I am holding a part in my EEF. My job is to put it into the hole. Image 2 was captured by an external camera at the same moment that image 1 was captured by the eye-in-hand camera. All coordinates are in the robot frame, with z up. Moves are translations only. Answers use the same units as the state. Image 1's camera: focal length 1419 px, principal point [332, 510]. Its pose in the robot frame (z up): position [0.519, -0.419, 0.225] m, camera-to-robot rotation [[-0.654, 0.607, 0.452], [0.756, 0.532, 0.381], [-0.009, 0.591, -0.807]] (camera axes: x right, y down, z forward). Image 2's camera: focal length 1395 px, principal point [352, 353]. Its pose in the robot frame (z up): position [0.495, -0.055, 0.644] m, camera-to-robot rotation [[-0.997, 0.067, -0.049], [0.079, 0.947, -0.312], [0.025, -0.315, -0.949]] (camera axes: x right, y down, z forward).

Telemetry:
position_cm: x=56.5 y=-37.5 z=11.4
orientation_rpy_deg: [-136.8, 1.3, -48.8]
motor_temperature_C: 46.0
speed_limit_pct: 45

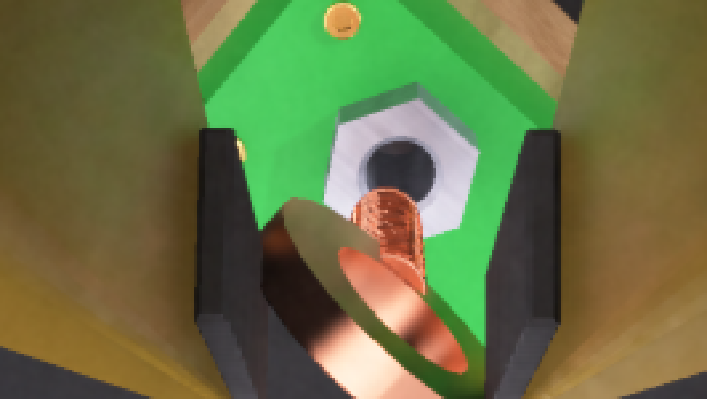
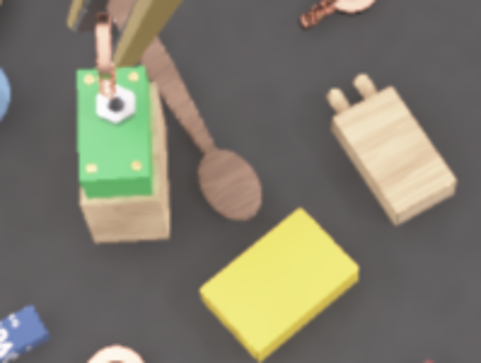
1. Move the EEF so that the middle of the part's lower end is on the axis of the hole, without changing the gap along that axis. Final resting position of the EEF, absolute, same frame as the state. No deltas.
x=56.3 y=-37.4 z=11.4
